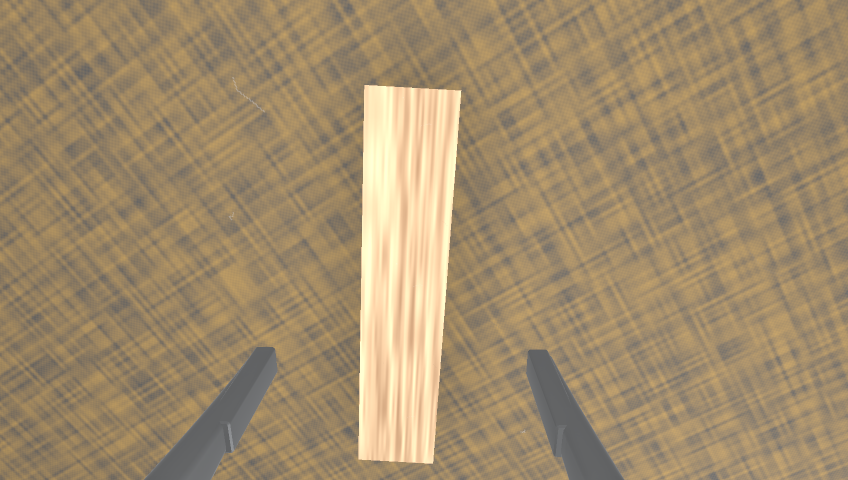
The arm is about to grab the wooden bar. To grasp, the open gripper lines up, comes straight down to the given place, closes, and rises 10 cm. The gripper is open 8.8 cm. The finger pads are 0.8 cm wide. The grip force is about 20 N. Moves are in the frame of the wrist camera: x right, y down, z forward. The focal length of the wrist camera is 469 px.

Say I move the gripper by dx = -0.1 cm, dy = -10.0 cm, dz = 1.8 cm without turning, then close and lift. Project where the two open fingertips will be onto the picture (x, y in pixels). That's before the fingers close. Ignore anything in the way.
(287, 91) and (513, 92)

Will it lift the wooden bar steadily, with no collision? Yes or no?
Yes

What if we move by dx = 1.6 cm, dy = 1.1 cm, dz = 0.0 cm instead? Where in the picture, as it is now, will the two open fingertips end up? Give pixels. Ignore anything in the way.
(321, 390) and (571, 392)

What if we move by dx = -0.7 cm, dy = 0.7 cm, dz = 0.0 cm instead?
(257, 378) and (507, 380)
